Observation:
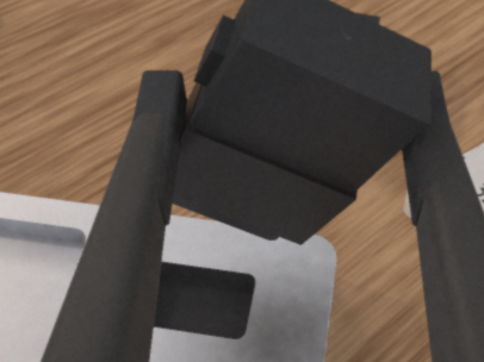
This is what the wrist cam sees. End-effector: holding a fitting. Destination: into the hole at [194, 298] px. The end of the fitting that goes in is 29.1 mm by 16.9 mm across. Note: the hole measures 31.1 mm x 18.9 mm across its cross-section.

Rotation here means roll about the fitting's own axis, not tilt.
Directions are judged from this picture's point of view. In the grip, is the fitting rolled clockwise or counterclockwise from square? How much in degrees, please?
9.6 deg clockwise
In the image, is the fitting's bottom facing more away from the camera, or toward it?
away
